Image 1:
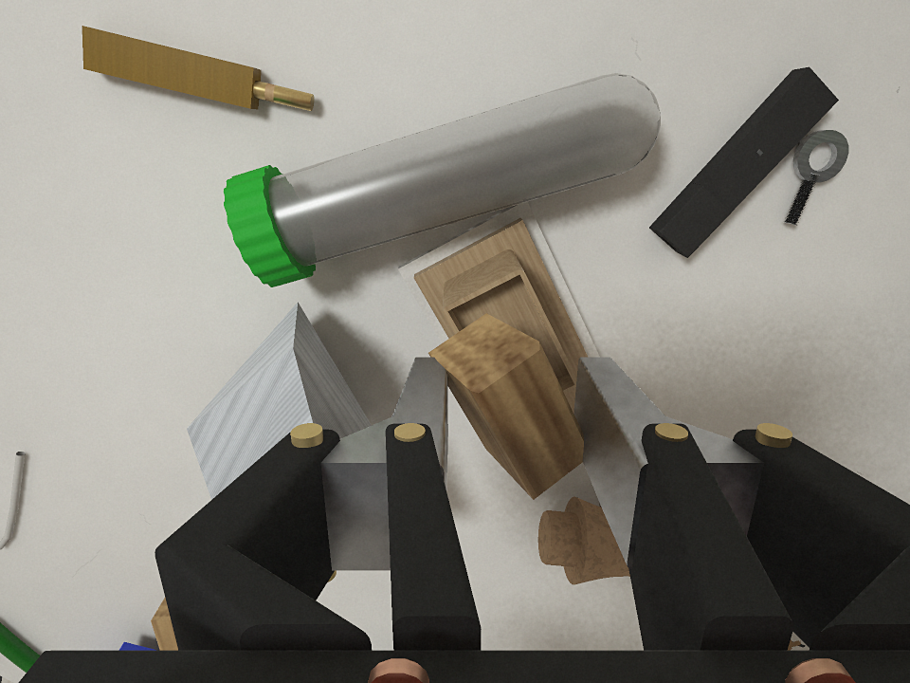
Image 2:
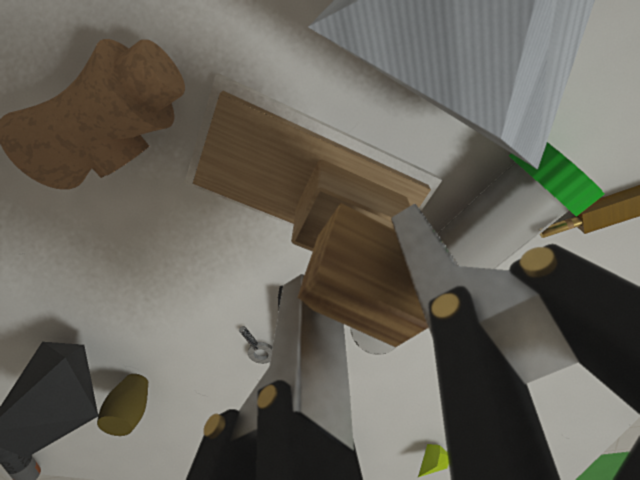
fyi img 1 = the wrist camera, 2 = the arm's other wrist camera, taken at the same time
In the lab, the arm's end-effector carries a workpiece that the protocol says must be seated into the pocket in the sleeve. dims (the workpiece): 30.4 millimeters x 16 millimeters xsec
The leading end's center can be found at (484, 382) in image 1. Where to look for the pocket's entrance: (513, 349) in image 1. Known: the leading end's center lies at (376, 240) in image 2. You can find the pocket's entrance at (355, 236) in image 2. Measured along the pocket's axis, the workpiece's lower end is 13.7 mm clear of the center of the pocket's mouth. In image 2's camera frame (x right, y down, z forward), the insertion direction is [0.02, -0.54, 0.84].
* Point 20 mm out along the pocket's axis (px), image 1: (523, 384)
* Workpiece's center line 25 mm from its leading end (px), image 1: (538, 426)
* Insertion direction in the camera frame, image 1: [-0.02, -0.38, 0.93]
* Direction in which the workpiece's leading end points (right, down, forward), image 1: [-0.38, -0.28, 0.88]
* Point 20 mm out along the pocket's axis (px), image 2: (359, 274)
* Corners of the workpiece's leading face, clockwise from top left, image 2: (343, 204), (433, 249), (406, 272), (323, 232)
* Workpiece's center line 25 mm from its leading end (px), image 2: (360, 315)
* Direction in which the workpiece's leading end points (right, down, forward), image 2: [0.25, -0.73, 0.63]
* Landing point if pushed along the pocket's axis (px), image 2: (372, 217)
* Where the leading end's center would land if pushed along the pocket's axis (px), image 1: (480, 359)

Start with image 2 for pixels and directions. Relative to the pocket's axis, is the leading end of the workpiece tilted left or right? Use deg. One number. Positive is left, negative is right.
-17

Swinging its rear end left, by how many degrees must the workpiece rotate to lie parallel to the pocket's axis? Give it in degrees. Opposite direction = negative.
-17

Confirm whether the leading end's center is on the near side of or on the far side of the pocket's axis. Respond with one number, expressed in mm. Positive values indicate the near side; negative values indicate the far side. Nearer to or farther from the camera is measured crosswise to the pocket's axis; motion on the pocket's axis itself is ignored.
6.2

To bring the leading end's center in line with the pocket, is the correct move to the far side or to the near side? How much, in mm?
Far side, 6.2 mm

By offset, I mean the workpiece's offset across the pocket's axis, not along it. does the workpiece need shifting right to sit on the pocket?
no

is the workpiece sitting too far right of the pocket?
yes

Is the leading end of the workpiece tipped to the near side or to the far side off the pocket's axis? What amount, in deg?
Near side, 14 deg

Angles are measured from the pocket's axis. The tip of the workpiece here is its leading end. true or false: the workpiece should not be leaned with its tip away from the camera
false

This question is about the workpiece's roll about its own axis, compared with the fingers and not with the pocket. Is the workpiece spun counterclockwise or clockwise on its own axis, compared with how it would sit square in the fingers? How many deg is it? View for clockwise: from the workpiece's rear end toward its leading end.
Counterclockwise, 29 deg

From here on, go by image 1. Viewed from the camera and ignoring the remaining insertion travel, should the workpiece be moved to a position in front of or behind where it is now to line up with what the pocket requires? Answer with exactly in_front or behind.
in_front
